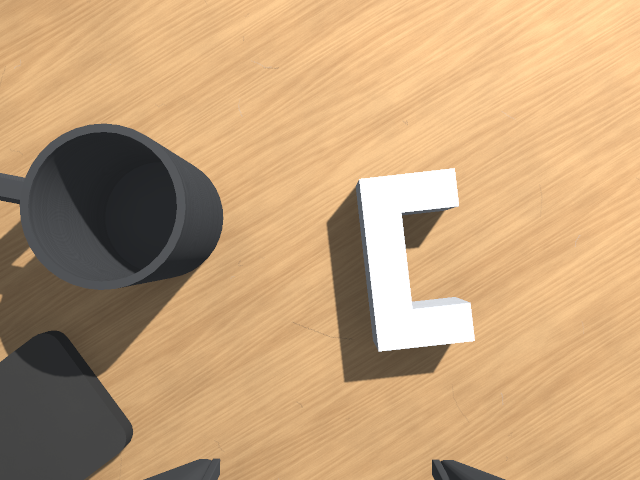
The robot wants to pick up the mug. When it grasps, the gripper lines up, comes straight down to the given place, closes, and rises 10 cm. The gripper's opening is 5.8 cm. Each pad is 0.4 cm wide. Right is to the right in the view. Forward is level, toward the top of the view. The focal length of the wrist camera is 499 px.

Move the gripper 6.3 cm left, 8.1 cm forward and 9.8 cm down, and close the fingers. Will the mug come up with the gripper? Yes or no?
Yes

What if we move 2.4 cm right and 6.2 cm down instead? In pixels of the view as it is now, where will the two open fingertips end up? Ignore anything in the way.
(313, 398) and (458, 398)

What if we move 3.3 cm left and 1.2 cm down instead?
(118, 447) and (311, 448)
